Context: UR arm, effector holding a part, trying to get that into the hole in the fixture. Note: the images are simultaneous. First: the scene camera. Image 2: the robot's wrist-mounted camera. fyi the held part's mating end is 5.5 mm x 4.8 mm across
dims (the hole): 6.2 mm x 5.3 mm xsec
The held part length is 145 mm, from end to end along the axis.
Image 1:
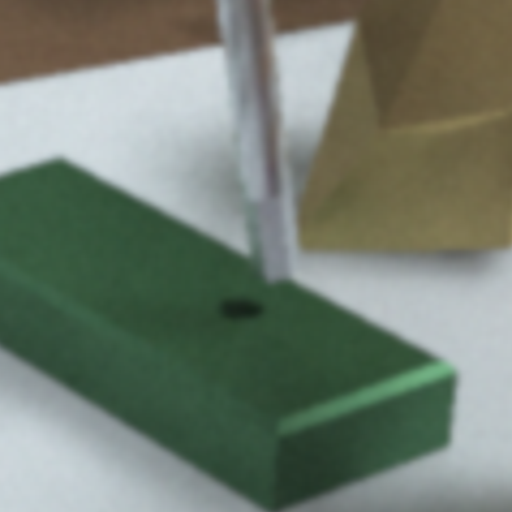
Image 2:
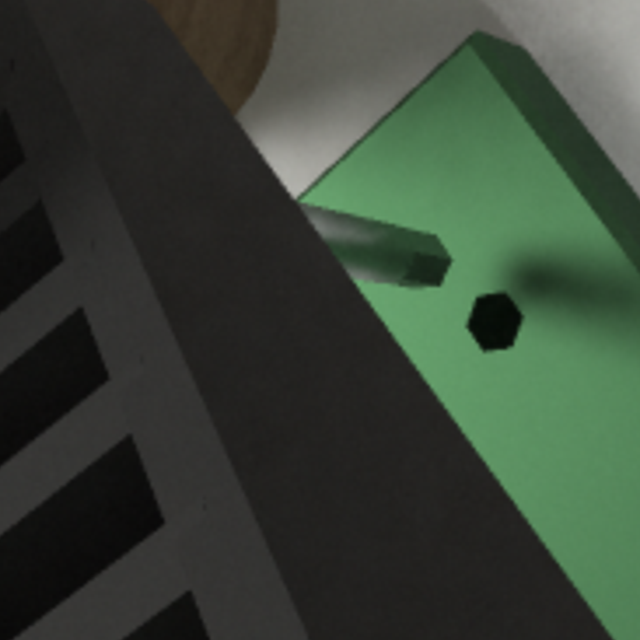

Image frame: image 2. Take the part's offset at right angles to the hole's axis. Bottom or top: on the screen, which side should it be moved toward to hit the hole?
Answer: bottom
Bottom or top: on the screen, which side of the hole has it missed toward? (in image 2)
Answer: top
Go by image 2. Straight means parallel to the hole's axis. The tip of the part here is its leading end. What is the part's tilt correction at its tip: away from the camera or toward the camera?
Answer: The tip needs 11° toward the camera.
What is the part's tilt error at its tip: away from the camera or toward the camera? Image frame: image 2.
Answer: The tip is off by 11° away from the camera.
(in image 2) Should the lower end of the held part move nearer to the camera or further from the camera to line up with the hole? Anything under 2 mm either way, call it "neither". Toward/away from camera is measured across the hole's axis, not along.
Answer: nearer
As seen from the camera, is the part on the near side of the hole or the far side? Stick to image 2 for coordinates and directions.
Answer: far
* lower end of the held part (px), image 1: (276, 275)
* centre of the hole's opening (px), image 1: (239, 308)
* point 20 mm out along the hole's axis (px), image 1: (250, 143)
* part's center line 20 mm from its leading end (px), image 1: (256, 102)
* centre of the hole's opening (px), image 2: (494, 321)
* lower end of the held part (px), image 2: (425, 262)
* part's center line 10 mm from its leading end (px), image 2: (384, 253)
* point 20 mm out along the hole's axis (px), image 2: (378, 293)
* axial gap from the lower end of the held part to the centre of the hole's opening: 6 mm
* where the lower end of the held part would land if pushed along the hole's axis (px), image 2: (461, 271)
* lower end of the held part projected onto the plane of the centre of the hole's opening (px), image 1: (272, 327)
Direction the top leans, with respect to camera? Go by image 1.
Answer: Away from the camera.
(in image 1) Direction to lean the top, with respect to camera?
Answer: Toward the camera.
